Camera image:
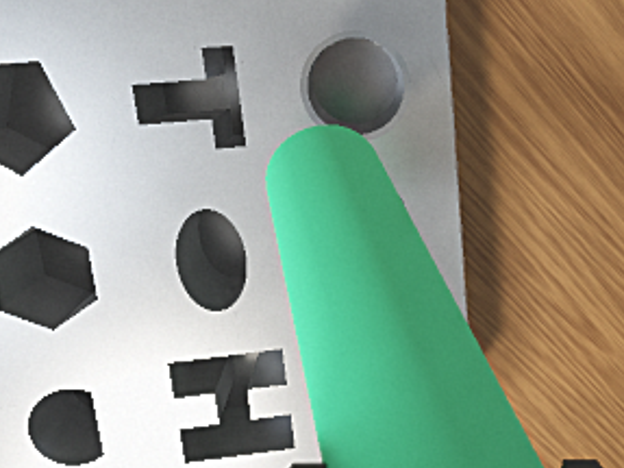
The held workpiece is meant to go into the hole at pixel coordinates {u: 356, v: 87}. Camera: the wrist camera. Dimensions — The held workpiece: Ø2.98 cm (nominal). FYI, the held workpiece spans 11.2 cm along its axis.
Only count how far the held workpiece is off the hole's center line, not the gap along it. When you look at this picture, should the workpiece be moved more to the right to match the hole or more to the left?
right

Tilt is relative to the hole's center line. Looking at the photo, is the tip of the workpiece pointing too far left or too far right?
It's pointing too far left.

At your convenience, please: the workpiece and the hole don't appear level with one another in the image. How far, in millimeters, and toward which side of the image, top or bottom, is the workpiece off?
Toward the bottom, 20.9 mm

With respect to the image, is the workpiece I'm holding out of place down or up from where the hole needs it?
down

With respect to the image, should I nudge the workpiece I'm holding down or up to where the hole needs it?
up

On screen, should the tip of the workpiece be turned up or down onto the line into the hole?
down

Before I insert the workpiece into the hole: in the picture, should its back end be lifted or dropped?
Lifted

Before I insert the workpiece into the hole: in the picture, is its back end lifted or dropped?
Dropped
